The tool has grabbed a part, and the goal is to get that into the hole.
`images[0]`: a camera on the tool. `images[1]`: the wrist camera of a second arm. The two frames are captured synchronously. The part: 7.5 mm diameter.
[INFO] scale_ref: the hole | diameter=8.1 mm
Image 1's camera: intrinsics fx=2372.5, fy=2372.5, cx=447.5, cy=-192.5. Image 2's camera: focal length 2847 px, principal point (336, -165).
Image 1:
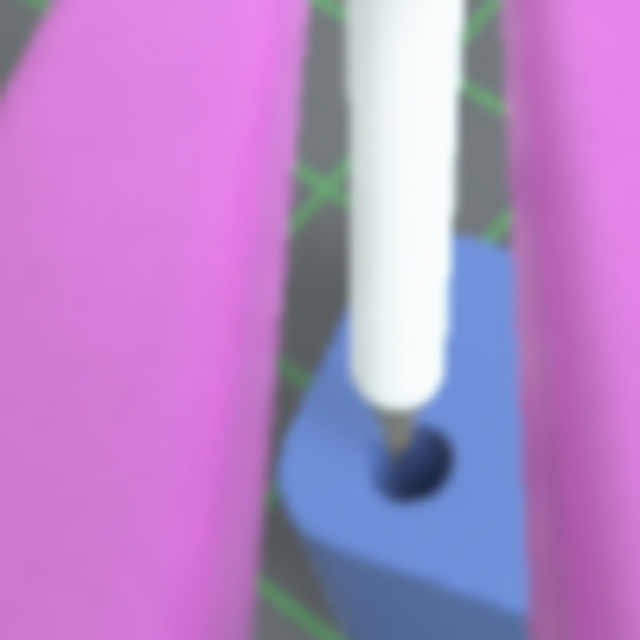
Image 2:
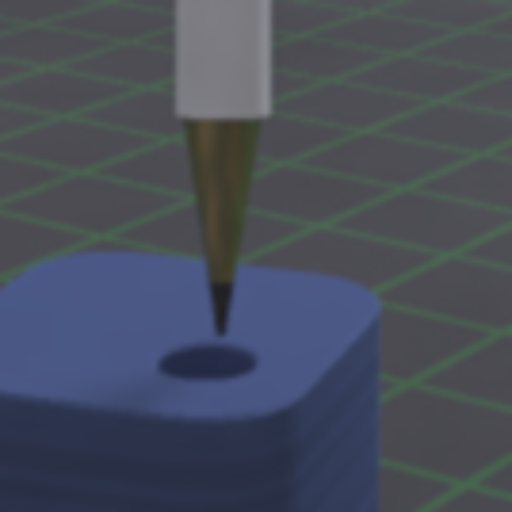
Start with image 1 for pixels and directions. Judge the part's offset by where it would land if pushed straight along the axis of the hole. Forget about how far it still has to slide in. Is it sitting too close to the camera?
Yes

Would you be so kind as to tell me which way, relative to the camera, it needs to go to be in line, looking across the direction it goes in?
Away from the camera

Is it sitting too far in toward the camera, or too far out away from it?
Too far in toward the camera

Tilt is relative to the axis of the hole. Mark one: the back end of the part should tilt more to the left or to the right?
left

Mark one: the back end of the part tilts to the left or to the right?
right

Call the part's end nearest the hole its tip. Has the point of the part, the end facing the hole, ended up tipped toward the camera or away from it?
Away from it

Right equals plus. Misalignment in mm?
-1.3 mm

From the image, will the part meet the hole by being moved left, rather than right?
No
